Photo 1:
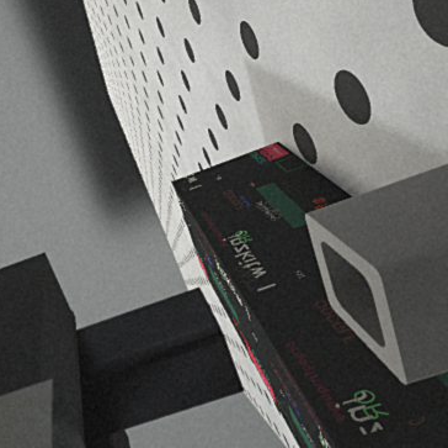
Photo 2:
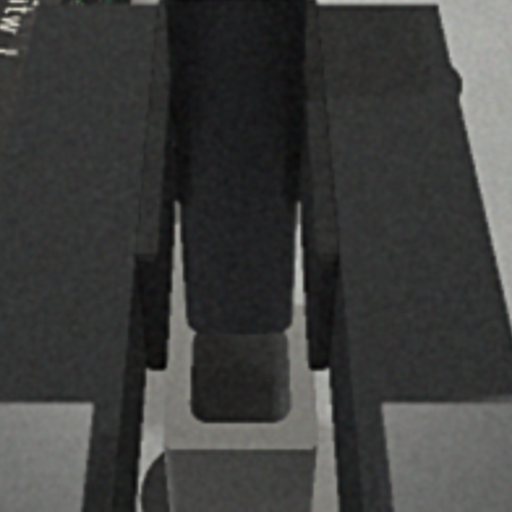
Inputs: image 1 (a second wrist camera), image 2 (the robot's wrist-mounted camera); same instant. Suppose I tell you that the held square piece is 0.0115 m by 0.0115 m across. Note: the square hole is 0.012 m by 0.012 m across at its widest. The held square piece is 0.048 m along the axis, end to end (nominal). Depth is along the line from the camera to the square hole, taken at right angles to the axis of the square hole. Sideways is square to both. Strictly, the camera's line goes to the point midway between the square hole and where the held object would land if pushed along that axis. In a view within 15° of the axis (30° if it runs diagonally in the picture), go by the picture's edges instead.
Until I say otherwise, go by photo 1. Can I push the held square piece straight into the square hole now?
Yes. It's lined up and straight, so guide it straight in.
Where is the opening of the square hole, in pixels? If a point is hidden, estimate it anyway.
[350, 291]
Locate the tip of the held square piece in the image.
[220, 336]
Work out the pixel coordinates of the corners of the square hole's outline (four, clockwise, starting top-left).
[318, 236], [368, 278], [388, 354], [336, 301]
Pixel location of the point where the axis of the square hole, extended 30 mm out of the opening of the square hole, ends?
[146, 359]
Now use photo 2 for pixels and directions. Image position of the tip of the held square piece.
[239, 284]
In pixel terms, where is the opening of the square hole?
[240, 372]
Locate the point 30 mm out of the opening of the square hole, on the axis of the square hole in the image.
[240, 221]
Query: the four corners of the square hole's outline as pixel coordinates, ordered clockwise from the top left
[192, 326], [287, 326], [291, 423], [189, 423]
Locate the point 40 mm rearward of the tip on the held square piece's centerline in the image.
[236, 19]
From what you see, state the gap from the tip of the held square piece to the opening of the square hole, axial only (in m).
0.0189 m
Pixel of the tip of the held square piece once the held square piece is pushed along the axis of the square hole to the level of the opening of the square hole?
[239, 373]
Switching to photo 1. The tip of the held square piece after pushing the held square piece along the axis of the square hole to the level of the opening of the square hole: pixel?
[351, 292]
